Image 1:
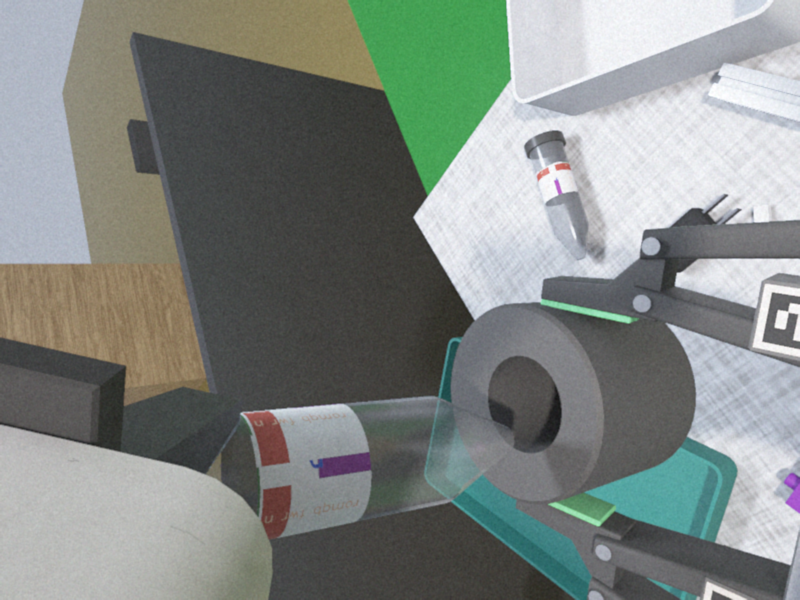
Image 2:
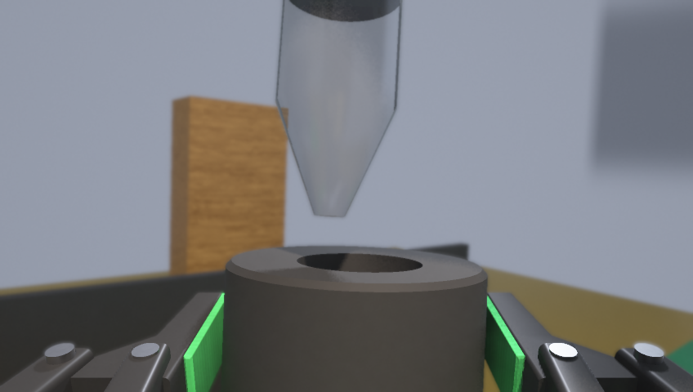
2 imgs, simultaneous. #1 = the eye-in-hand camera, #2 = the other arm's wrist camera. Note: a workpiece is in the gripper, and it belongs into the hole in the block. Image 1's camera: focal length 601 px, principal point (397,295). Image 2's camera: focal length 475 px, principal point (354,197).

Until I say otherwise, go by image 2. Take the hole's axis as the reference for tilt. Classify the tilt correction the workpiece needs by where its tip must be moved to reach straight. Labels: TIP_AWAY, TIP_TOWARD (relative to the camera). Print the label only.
TIP_AWAY

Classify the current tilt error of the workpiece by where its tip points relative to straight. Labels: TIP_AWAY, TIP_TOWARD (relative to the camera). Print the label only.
TIP_TOWARD

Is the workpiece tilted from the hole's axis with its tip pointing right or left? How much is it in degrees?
Left, 1 degree

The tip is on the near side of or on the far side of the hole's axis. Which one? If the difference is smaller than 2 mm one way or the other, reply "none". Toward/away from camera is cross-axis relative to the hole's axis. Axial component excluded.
Near side

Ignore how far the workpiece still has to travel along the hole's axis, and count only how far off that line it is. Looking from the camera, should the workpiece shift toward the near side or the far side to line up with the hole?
Far side
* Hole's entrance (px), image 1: (522,404)
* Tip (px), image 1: (506,438)
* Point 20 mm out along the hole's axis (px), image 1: (473,413)
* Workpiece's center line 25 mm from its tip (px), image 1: (432,449)
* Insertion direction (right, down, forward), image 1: [0.80, -0.03, 0.59]
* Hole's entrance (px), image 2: (359,261)
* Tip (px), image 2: (329,216)
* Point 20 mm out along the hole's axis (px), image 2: (362,174)
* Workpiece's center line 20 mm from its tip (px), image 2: (335,126)
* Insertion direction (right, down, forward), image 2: [-0.04, 1.00, 0.01]
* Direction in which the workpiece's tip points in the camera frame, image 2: [-0.06, 0.99, -0.08]
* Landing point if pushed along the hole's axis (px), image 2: (327,263)
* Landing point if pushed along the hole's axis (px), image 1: (530,432)

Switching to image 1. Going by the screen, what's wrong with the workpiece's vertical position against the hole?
It's low

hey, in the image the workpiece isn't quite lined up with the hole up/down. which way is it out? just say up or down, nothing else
down
